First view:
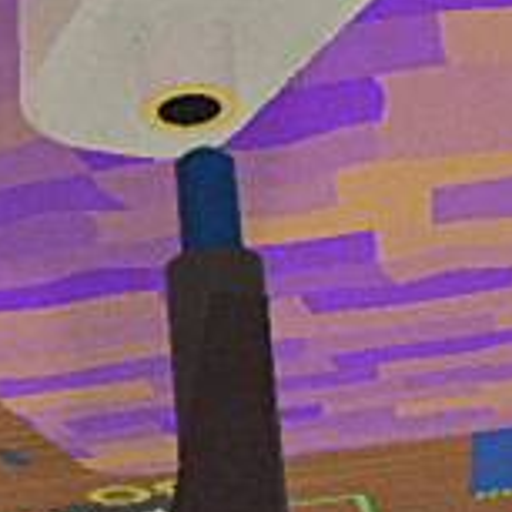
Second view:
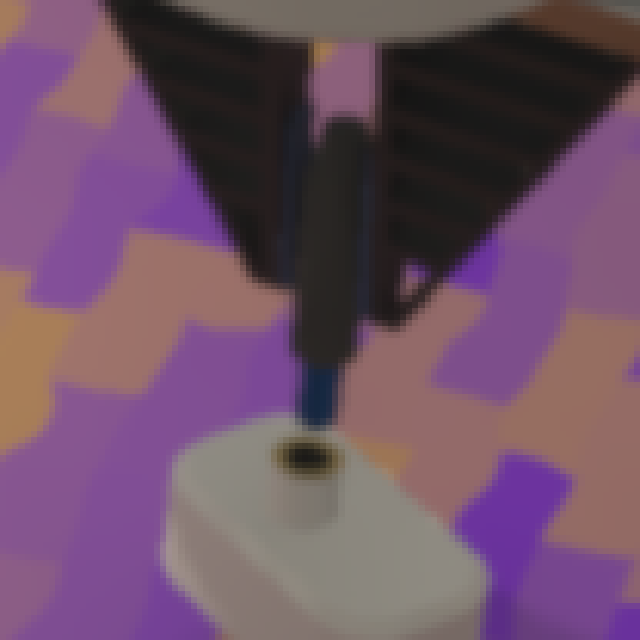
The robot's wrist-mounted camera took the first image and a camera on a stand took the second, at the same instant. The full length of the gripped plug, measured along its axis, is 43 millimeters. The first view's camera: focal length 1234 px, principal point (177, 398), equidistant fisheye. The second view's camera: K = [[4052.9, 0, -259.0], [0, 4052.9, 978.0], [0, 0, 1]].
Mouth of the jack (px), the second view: (307, 457)
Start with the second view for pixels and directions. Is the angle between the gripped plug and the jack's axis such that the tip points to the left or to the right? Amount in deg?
2° right
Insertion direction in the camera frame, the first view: [-0.07, -0.95, 0.29]
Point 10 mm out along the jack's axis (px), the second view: (316, 392)
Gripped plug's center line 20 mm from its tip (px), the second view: (329, 287)
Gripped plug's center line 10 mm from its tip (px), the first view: (212, 256)
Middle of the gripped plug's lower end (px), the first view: (203, 156)
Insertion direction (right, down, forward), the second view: [-0.01, 0.71, 0.70]
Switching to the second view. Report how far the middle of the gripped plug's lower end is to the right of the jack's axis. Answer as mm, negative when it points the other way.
+0.4
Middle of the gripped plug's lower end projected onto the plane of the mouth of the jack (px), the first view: (199, 109)
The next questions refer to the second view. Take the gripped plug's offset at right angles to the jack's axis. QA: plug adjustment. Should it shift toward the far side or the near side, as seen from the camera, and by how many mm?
Near side, 0.8 mm
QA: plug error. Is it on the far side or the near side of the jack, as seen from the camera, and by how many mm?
Far side, 0.8 mm
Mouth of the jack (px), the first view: (189, 109)
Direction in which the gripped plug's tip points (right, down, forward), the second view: [0.02, 0.72, 0.69]
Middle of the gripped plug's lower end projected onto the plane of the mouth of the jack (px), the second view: (311, 454)
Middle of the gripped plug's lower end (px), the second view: (316, 422)
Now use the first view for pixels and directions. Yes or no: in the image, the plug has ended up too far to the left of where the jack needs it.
No
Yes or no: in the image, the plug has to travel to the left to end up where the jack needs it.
Yes
